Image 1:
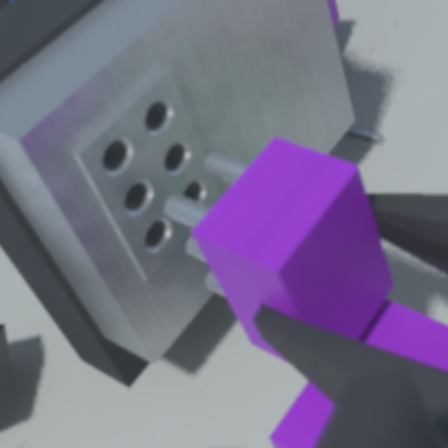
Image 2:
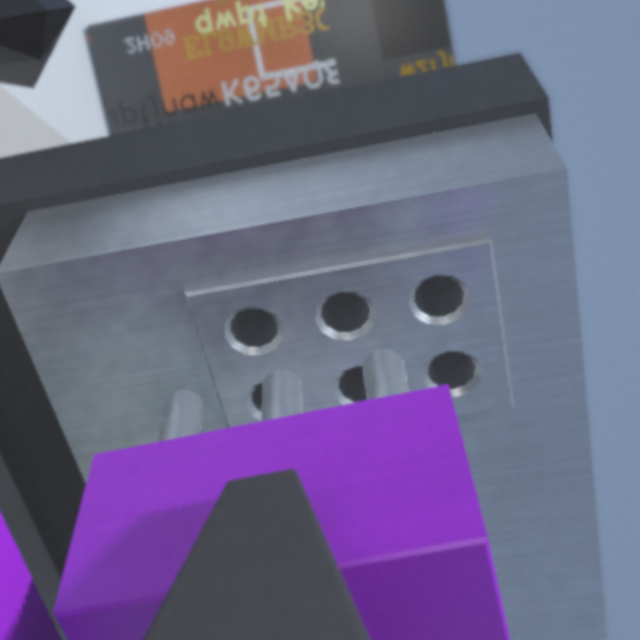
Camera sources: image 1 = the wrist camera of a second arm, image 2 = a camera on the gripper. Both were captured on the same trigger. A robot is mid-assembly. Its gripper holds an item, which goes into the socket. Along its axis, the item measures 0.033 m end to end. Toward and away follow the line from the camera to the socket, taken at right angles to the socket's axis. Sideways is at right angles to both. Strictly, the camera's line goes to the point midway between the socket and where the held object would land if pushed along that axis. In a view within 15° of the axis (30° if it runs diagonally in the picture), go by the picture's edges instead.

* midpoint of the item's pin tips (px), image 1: (212, 221)
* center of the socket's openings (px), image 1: (158, 177)
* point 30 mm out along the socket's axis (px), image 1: (272, 223)
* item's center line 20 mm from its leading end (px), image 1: (288, 254)
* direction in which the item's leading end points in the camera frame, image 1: [-0.82, -0.25, 0.51]
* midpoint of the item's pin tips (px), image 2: (294, 425)
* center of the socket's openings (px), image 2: (353, 352)
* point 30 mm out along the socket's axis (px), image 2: (369, 535)
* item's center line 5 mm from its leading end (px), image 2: (295, 454)
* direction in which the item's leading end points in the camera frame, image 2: [0.02, -0.45, 0.89]
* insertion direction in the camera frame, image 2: [0.04, -0.48, 0.88]
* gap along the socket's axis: 12 mm
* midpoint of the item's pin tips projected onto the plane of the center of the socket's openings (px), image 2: (294, 360)
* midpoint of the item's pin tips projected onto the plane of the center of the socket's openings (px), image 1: (169, 203)

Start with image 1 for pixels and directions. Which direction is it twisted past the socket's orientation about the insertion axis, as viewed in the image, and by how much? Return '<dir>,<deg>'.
counterclockwise,2

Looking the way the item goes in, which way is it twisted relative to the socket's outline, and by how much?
Counterclockwise, 2°

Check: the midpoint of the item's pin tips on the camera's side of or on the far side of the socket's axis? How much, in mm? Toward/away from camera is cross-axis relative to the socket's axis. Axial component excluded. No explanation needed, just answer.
7 mm to the far side

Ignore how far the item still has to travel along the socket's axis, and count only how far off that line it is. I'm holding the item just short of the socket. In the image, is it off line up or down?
down

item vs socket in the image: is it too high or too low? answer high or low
low

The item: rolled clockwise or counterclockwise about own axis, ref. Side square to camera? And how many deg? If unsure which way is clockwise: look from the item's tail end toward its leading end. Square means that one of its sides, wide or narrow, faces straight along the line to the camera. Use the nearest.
26° clockwise

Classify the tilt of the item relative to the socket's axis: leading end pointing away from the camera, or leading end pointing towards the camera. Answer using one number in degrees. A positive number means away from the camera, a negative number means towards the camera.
2

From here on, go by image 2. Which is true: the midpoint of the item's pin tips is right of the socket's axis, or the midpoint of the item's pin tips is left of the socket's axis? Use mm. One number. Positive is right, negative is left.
-8

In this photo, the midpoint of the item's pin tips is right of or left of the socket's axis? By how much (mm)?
8 mm left
